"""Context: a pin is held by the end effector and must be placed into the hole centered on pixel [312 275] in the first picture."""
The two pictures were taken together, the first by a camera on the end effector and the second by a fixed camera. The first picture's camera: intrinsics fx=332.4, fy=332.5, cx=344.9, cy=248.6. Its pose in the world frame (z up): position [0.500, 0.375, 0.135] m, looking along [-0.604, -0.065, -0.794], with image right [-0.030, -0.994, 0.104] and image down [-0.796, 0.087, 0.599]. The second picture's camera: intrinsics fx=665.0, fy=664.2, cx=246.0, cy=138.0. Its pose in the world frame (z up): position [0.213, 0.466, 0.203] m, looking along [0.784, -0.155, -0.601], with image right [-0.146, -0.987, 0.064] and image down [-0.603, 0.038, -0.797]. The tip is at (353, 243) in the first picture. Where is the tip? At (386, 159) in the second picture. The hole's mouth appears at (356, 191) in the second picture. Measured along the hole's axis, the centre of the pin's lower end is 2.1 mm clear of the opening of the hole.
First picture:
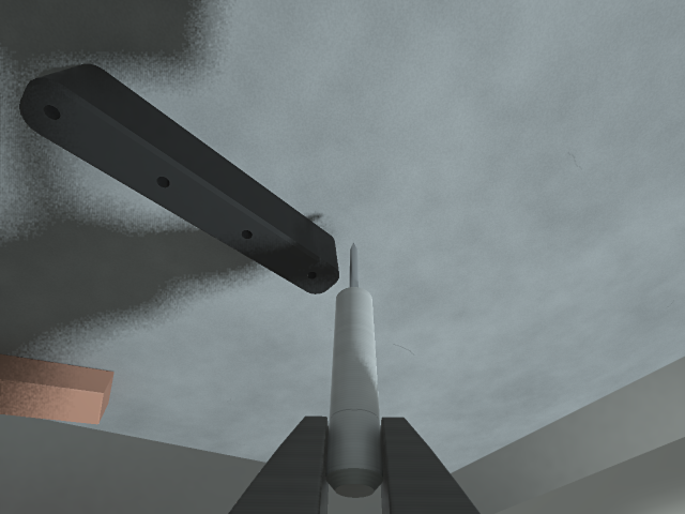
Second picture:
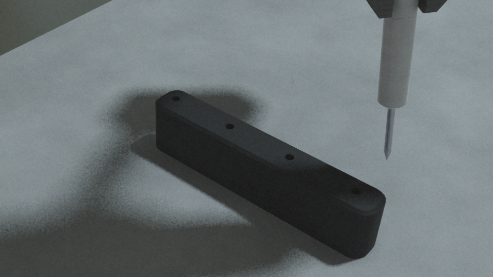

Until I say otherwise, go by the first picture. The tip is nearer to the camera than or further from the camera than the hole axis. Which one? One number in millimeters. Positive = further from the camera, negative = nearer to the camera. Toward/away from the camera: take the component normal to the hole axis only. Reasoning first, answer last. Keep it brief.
The first picture: tip at (353, 243), hole at (312, 275)
The second picture: tip at (386, 159), hole at (356, 191)
Let g be the gap along the axis, d the offset away from the first picture's camera, and s the offset to the right in the first picture
s ≈ 18.7 mm
In the first picture it looks -12.0 mm out along the axis: 0.66 g + 0.75 d - 0.07 s = -12.0
In the second picture it looks 16.1 mm out along the axis: 0.77 g - 0.58 d + 0.28 s = 16.1
Solving: g = 2.0 mm, d = -16.0 mm
=> -16.0
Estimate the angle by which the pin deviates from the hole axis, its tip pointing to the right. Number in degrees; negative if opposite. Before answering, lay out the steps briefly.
Tip at (353, 243)
50 mm back along its center line: (354, 349)
If it were straight, that would be at (376, 347)
The difference has a component of 22.0 px to the left
At about 3.57 px/mm, that's 22.0 / 3.57 = 6.2 mm
Its back end leans asin(6.2 / 50) = 7° that way, so its tip points to the right
=> 7
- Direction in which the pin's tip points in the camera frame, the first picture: [0.02, -0.61, 0.80]
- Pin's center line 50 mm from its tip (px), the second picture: (396, 59)
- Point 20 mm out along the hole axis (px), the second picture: (364, 152)
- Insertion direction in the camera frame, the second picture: [-0.06, 0.80, 0.60]
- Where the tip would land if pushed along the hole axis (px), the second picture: (385, 163)
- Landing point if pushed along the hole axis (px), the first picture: (353, 240)
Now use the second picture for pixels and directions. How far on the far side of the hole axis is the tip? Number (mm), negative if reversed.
22.8
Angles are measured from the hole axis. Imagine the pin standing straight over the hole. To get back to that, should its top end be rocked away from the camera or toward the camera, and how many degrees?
Away from the camera, 3 degrees.
